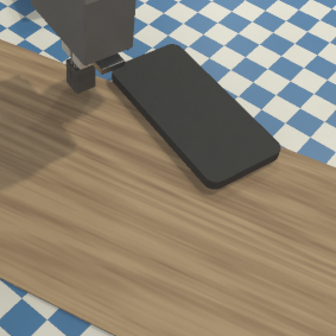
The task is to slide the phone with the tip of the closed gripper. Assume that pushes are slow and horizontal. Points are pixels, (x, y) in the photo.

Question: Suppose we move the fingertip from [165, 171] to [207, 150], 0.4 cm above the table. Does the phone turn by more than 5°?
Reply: Yes
